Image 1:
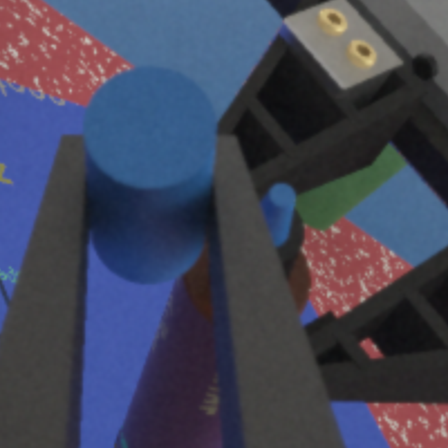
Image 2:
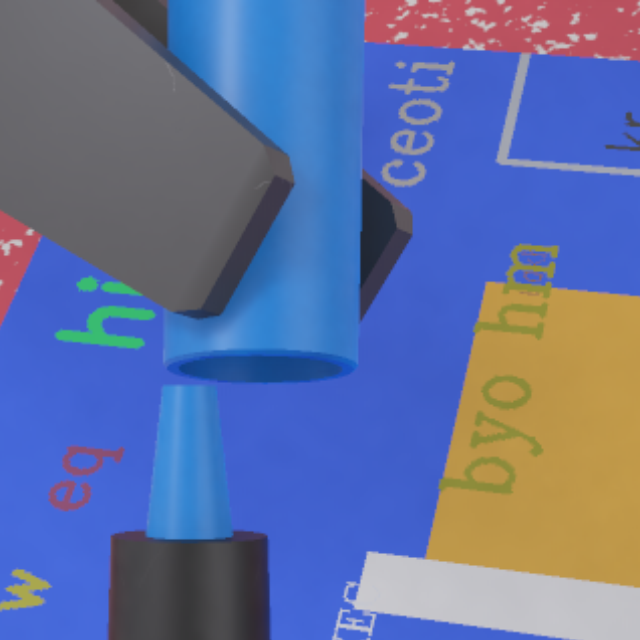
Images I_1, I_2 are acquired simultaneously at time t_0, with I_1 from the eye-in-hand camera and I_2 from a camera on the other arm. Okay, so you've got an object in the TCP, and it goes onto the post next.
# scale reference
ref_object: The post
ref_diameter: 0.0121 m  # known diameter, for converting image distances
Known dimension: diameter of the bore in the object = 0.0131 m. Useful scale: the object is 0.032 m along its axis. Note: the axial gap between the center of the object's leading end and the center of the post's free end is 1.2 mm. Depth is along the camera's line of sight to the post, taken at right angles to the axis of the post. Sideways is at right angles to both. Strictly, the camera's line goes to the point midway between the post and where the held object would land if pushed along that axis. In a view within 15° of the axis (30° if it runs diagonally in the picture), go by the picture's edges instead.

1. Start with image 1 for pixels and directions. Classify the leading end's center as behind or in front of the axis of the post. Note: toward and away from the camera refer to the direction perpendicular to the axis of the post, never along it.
In front
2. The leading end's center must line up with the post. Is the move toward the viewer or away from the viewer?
Away
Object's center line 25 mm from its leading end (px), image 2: (265,49)
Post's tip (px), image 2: (189,385)
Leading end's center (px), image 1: (147,228)
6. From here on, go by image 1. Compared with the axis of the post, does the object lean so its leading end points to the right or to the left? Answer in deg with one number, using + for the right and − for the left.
5
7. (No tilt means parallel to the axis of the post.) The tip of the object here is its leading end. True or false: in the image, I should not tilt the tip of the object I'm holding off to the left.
False
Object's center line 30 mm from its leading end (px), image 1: (149,132)
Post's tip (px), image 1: (282,195)
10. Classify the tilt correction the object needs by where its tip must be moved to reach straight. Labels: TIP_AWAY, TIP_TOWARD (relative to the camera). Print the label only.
TIP_TOWARD
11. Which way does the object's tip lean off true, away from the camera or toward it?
Away
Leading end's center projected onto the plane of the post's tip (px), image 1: (146,232)
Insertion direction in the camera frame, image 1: [-0.12, 0.61, 0.78]
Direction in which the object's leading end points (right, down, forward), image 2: [-0.01, 1.00, 0.05]
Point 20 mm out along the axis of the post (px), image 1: (315,123)
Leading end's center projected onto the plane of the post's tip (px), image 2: (260,385)
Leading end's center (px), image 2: (260,369)
